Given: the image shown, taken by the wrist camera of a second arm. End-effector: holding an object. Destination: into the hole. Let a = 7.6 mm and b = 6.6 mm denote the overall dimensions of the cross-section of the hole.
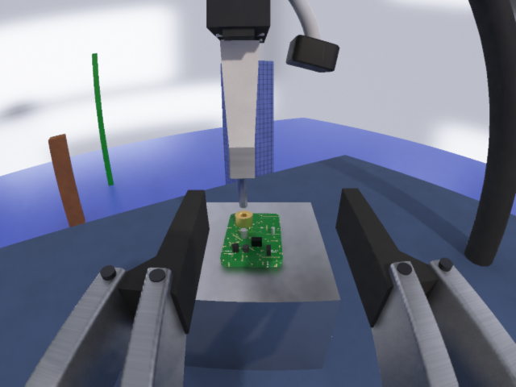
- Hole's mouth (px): [243, 214]
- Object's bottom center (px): [243, 207]
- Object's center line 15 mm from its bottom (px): [242, 190]
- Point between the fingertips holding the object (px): [242, 172]
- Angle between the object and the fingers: 3°
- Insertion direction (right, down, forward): [0.01, 0.91, 0.41]
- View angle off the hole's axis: 62°
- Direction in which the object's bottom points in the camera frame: [0.04, 0.92, 0.38]
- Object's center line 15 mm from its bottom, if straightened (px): [242, 190]
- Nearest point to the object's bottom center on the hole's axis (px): [243, 202]

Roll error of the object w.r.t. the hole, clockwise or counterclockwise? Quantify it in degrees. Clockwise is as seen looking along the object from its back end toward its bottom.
Unclear from this view: somewhere between 9° clockwise and 48° counterclockwise. A closer look or another angle would help.

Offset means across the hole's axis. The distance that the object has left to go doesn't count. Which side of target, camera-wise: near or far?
Near.

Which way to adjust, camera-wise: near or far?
Far.
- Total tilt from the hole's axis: 2°
